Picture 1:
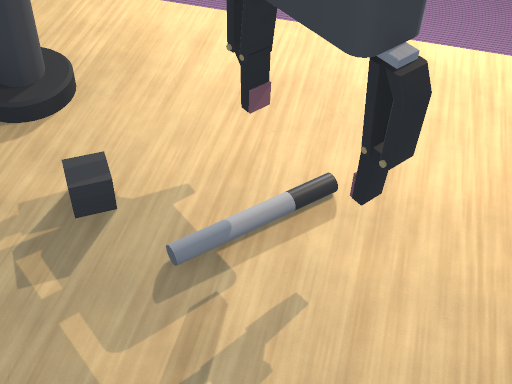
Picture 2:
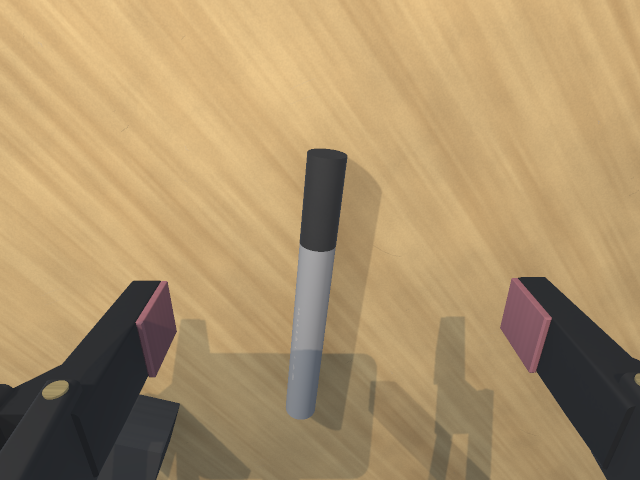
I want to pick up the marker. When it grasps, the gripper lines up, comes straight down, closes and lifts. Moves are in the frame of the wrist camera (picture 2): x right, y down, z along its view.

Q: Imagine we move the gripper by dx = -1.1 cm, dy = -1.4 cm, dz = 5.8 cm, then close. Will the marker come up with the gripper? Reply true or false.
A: true

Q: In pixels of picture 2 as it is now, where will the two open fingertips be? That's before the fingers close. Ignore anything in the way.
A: (193, 255) and (423, 253)

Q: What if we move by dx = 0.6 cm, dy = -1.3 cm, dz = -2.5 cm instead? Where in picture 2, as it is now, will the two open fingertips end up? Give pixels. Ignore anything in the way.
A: (160, 271) and (572, 267)
